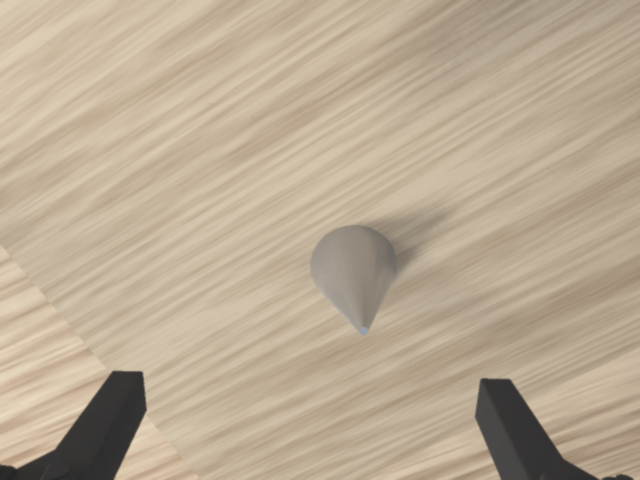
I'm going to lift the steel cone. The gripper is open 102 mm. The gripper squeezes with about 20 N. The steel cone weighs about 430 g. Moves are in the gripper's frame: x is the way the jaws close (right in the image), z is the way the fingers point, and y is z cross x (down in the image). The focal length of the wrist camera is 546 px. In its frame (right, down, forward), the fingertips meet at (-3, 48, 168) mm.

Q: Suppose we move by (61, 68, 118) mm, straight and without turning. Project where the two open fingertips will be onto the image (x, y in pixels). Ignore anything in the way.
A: (330, 371) and (514, 375)

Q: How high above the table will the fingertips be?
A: 33 mm

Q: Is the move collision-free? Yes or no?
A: Yes

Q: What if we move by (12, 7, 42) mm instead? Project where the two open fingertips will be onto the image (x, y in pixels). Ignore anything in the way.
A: (210, 341) and (476, 346)

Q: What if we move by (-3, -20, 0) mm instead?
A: (129, 335) and (475, 342)

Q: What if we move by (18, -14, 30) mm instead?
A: (219, 307) and (509, 313)

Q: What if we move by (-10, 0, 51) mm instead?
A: (157, 314) and (416, 319)
